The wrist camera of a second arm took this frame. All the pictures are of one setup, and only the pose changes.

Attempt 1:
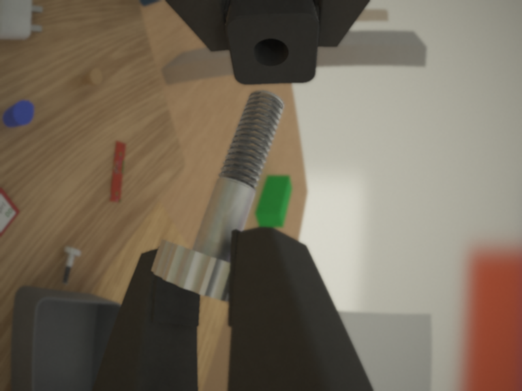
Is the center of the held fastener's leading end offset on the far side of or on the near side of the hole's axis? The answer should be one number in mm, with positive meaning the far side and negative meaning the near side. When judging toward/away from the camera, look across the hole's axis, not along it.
-2

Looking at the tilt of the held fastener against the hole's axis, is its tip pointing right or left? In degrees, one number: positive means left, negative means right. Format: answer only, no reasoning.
-17.2

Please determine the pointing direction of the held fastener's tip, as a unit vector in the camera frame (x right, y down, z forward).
[0.30, -0.92, 0.24]

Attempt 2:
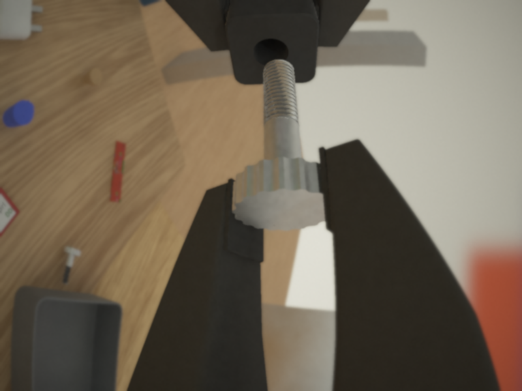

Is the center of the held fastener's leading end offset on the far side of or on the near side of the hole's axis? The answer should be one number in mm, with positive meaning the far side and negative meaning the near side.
3

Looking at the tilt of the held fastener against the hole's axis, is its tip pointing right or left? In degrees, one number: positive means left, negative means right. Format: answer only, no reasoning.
0.4

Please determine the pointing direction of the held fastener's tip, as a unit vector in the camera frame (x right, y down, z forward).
[0.00, -0.89, 0.45]

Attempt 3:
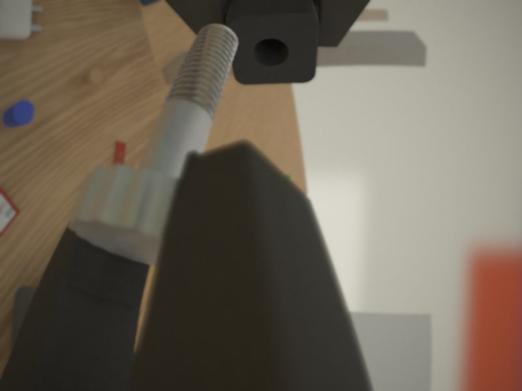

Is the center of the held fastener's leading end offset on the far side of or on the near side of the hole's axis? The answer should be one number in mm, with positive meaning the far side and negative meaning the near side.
-15

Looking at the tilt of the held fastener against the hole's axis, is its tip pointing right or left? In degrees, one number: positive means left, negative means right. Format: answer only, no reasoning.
-7.5

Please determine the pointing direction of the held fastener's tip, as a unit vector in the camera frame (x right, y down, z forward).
[0.14, -0.89, 0.43]

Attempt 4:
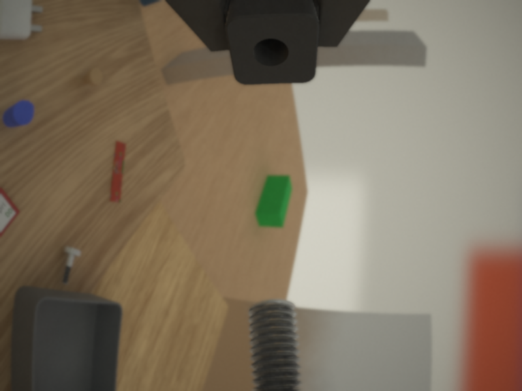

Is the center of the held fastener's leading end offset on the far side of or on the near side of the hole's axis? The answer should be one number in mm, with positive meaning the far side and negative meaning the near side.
3

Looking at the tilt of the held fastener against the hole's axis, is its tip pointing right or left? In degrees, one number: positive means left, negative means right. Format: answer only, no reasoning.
3.8

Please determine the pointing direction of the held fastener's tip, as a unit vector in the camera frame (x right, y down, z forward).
[-0.05, -0.75, 0.66]

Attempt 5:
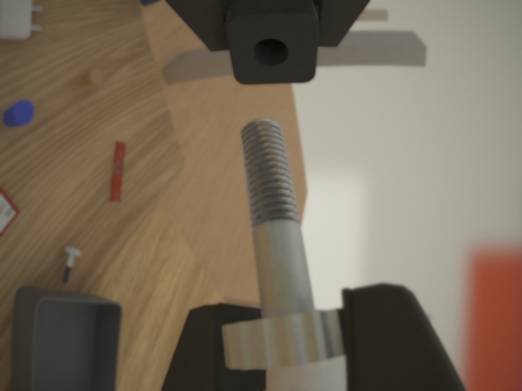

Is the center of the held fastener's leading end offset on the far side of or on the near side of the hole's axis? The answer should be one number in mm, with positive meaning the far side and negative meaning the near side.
-3

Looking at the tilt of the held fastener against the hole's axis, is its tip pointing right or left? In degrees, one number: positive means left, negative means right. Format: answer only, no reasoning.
7.4

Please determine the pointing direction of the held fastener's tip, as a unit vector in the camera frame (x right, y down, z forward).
[-0.12, -0.88, 0.45]

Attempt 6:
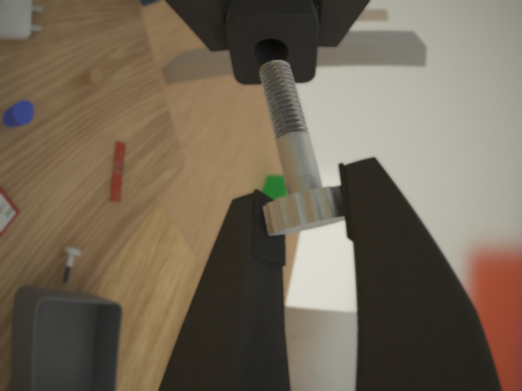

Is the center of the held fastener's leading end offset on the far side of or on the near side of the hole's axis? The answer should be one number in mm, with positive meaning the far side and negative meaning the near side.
1

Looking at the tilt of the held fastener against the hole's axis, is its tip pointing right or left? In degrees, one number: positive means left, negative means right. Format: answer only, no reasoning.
10.9

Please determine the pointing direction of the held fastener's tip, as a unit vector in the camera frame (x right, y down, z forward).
[-0.19, -0.96, 0.21]

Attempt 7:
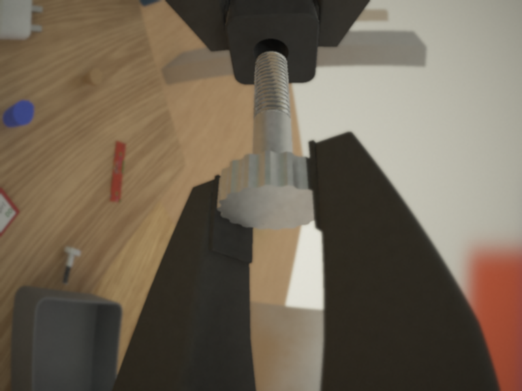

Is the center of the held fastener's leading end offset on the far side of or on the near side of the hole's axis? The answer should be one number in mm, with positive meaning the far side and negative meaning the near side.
0

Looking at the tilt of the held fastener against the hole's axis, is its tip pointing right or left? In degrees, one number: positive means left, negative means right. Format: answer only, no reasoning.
0.0

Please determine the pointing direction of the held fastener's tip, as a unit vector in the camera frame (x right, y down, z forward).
[0.01, -0.90, 0.44]

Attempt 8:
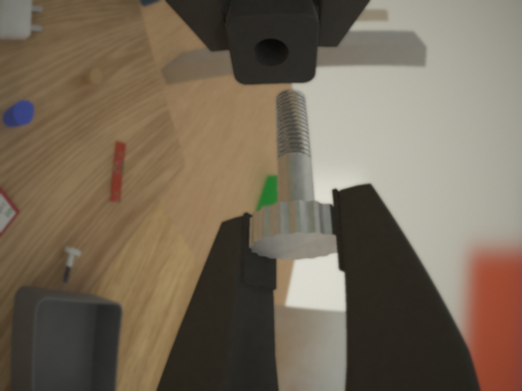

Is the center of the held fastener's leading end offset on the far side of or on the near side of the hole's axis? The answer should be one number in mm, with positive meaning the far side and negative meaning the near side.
9

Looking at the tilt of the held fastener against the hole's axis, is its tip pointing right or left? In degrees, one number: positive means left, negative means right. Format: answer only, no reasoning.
0.0

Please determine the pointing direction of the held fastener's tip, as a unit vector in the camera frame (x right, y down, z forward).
[0.01, -0.90, 0.44]
